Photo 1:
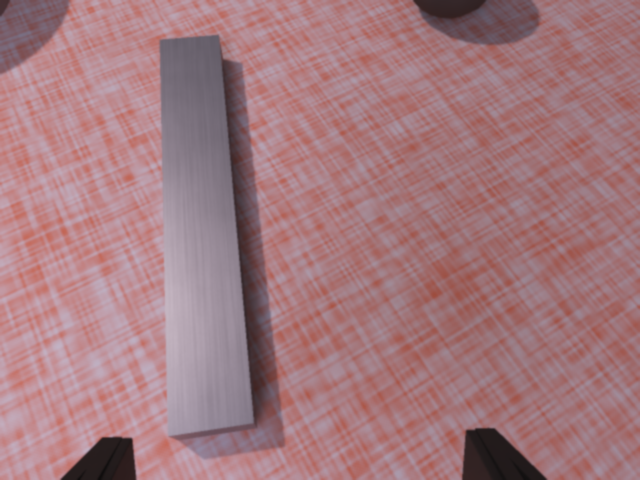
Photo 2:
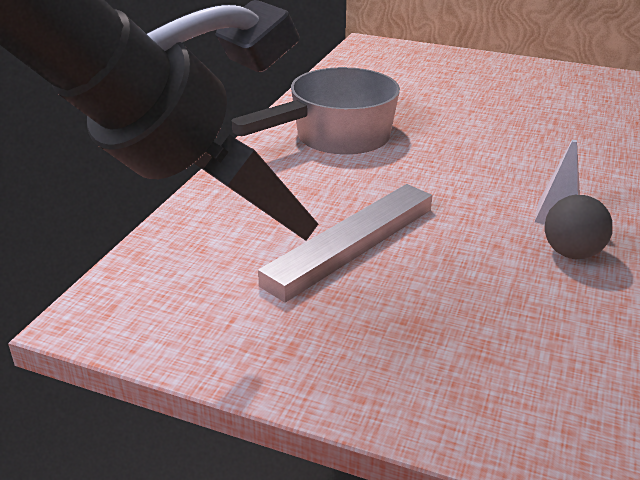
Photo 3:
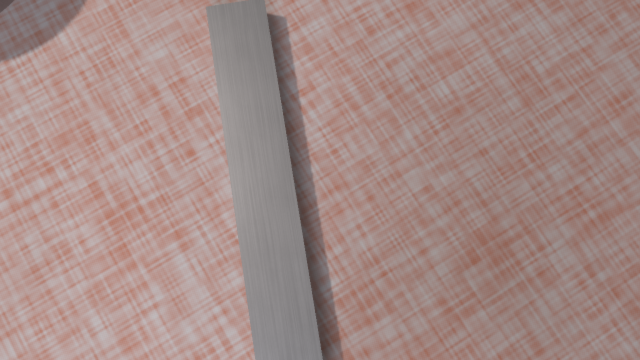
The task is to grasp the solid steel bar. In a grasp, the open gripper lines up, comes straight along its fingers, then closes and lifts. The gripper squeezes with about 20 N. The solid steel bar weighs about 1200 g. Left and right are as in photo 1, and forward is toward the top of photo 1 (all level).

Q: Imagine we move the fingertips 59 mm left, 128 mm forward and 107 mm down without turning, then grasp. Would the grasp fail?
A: No

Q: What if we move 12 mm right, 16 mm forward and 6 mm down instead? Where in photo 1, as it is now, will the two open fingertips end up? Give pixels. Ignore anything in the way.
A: (202, 400) and (496, 394)

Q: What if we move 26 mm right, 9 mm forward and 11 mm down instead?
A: (258, 431) and (546, 425)
